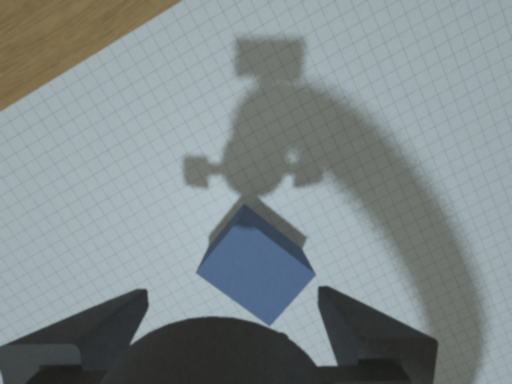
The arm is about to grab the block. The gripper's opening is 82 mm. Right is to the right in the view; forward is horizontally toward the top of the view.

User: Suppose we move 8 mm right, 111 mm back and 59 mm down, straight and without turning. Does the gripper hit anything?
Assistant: No

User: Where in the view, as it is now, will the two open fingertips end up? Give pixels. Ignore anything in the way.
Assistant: [200, 380] and [301, 378]

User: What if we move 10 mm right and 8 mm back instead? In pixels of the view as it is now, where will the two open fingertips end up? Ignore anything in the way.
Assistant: [169, 313] and [336, 311]

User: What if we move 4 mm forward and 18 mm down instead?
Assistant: [162, 272] and [308, 270]

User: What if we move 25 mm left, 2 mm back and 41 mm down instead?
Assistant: [138, 263] and [262, 261]

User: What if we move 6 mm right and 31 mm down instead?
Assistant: [181, 267] and [313, 265]

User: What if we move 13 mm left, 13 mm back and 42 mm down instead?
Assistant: [157, 277] and [279, 275]

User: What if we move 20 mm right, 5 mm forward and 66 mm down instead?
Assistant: [213, 238] and [319, 237]

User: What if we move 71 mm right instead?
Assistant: [294, 296] and [460, 294]

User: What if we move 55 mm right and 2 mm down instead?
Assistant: [262, 294] and [425, 291]
